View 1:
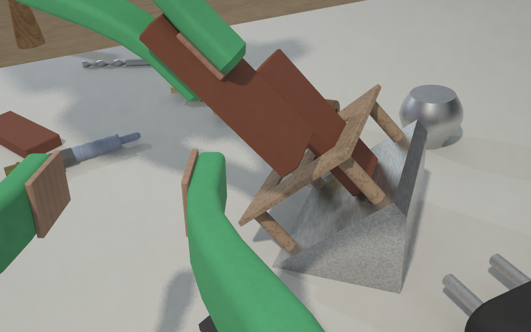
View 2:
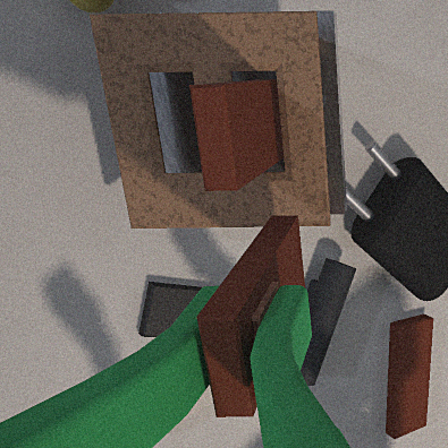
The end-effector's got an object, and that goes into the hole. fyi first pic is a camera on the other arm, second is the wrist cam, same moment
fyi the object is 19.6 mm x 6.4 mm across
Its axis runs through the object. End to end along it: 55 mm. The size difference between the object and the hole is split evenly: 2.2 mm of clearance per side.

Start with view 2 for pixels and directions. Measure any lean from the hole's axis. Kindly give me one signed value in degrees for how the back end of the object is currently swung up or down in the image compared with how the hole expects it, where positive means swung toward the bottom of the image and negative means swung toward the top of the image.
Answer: +4°
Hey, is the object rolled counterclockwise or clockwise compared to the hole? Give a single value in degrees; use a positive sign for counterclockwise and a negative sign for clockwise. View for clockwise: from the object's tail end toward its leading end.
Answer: 0
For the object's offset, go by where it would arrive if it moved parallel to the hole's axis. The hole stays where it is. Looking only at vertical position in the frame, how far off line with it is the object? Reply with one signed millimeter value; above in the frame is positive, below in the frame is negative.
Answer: -30 mm
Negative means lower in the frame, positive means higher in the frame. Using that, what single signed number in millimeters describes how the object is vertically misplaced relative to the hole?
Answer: -30 mm
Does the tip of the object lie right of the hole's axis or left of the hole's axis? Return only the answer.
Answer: Right
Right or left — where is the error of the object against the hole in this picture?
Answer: Right
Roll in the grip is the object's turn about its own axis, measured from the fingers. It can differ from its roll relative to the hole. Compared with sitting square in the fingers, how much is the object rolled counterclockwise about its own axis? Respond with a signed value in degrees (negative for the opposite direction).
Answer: 0
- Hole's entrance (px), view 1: [291, 163]
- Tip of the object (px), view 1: [299, 154]
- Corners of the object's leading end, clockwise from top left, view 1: [301, 142], [313, 133], [297, 168], [284, 176]
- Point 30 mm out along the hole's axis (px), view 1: [236, 104]
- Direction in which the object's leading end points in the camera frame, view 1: [0.70, 0.68, 0.22]
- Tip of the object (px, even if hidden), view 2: [289, 252]
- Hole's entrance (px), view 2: [176, 124]
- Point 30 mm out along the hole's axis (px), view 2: [119, 138]
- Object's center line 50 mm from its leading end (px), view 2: [233, 355]
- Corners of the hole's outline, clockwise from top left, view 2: [145, 72], [191, 71], [205, 173], [162, 174]
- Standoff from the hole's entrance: 0.009 m
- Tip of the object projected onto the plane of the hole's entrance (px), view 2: [295, 243]
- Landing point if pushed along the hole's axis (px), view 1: [319, 175]
